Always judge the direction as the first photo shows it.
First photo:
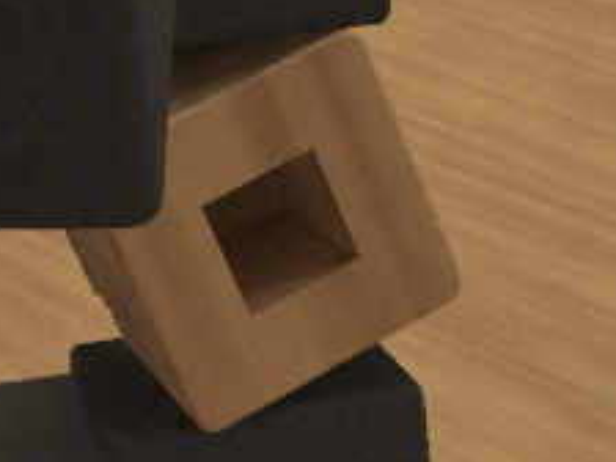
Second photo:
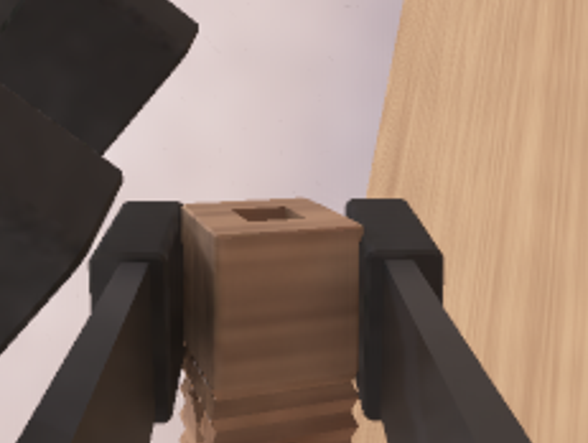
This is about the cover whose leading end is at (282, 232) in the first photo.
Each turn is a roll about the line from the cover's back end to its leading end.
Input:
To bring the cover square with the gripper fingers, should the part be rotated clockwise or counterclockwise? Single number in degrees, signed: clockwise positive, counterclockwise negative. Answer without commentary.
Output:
+19
